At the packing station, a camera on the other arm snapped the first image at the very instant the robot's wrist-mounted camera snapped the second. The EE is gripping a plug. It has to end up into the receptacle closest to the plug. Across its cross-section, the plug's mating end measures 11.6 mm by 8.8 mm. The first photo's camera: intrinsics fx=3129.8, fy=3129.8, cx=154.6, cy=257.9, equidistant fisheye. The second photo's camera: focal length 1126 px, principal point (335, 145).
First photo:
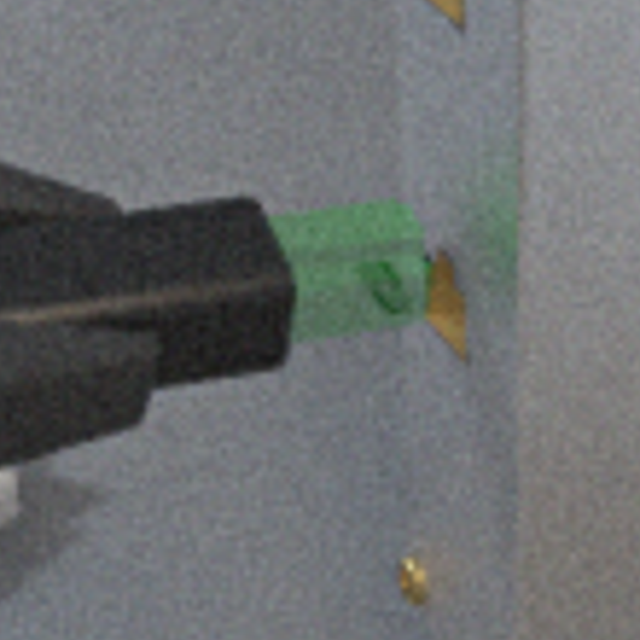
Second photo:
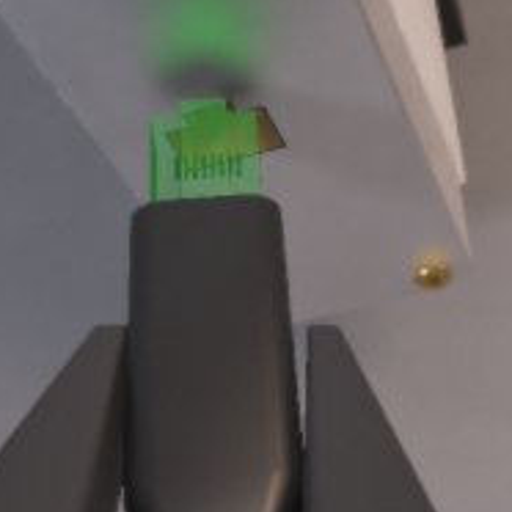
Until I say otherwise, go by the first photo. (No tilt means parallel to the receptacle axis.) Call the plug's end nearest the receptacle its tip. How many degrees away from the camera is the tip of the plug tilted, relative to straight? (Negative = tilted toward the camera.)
3.1°
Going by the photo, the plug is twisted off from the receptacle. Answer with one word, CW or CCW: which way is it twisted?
CW
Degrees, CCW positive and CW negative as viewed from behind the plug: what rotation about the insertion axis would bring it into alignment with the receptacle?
19.0°
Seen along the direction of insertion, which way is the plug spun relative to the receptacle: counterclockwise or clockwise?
It's spun clockwise.
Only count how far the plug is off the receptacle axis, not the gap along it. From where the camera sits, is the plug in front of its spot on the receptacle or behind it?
in front
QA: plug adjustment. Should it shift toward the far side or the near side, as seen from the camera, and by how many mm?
Far side, 2.3 mm
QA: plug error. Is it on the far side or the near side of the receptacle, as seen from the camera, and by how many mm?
Near side, 2.3 mm
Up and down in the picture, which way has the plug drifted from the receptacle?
Up
